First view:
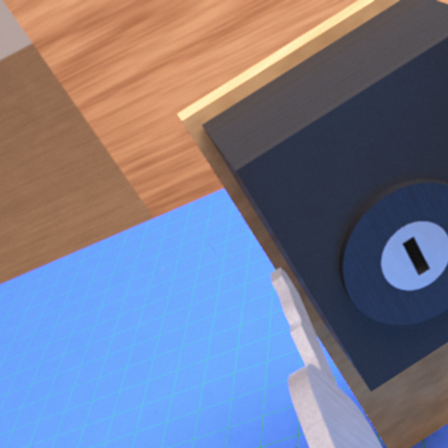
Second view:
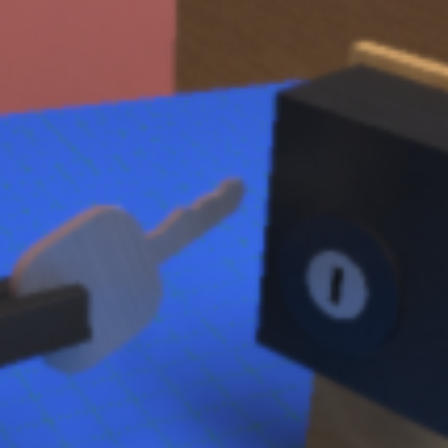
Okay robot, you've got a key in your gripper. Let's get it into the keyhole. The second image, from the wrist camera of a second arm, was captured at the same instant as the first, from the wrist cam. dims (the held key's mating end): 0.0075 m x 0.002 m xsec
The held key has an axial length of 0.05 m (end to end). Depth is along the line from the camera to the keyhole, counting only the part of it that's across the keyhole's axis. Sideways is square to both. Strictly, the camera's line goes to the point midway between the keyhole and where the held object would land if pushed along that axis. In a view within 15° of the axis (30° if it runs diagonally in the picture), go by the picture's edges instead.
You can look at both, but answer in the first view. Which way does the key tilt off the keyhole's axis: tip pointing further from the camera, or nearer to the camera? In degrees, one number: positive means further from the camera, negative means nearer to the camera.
-18
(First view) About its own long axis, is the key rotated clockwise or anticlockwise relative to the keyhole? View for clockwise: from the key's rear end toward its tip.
Anticlockwise
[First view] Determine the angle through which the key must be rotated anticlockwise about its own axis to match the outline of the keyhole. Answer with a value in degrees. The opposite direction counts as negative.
-6
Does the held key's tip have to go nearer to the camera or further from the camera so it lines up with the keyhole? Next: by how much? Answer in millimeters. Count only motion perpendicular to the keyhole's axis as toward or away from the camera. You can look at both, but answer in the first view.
17.4 mm further
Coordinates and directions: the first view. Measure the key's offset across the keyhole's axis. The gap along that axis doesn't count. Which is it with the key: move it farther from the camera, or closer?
Move it farther from the camera, 17.4 mm.
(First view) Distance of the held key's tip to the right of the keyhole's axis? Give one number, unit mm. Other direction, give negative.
-20.1
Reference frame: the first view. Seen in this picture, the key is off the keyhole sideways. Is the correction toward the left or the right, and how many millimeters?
Toward the right, 20.1 mm
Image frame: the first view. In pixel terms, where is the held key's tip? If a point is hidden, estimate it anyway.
(278, 273)
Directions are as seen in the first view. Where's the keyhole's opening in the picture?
(416, 256)
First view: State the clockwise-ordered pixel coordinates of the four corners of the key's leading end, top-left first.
(270, 273), (280, 267), (286, 273), (276, 279)
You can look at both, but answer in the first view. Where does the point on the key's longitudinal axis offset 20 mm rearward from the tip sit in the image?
(317, 368)
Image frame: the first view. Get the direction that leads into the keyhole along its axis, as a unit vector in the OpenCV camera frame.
[-0.28, -0.39, 0.88]
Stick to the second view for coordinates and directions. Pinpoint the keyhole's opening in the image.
(336, 285)
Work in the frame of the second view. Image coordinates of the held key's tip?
(241, 183)
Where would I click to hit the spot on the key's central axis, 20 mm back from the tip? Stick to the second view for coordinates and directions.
(161, 239)
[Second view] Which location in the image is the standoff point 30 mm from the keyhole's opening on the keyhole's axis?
(233, 344)
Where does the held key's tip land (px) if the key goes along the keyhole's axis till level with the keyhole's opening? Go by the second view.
(250, 180)
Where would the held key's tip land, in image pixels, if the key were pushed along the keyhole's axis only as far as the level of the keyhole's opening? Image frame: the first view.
(274, 267)
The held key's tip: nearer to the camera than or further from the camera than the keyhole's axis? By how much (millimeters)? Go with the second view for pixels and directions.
8.4 mm further
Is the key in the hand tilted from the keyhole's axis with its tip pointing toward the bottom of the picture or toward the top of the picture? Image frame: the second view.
Up
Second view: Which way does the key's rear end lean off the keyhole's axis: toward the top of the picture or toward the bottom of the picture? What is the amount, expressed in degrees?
9 degrees down
